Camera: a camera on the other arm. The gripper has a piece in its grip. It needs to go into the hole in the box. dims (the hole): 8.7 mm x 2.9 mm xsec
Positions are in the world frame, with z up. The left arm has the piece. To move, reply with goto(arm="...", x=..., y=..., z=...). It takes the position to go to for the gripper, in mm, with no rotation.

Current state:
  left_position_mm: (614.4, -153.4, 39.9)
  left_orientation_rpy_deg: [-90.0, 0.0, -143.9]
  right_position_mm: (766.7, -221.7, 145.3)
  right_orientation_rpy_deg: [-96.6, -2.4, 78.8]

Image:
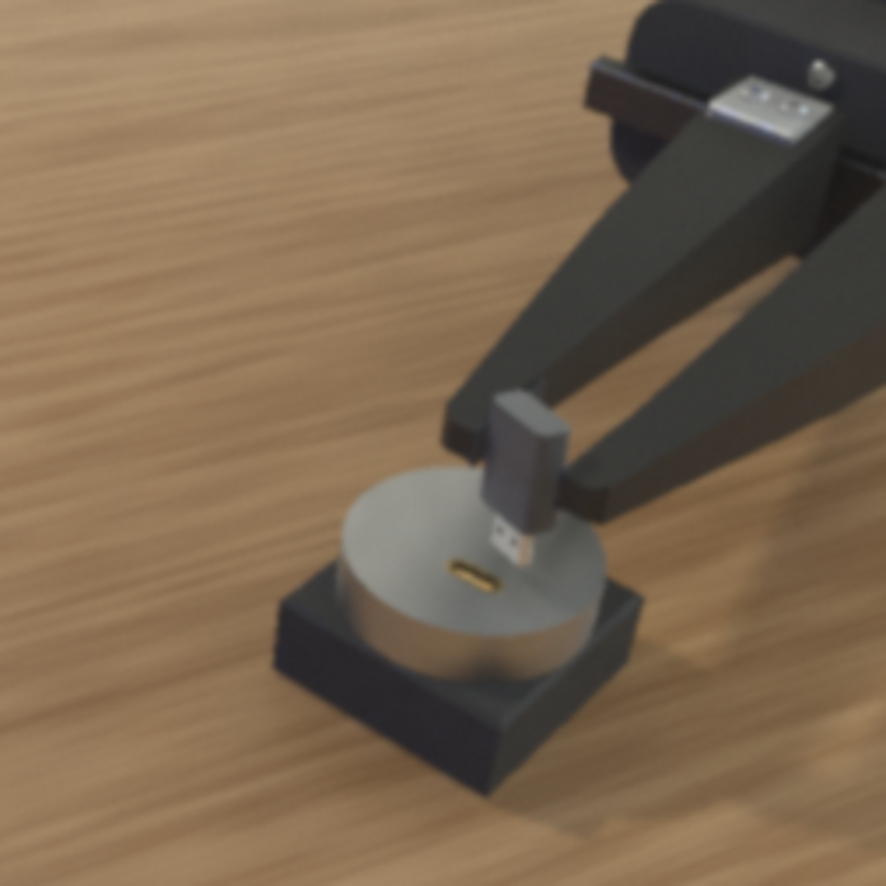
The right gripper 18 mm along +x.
goto(arm="right", x=784.7, y=-221.7, z=145.3)

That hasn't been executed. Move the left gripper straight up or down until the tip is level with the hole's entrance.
goto(arm="left", x=614.4, y=-153.4, z=34.5)

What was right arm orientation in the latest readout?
[-96.6, -2.4, 78.8]
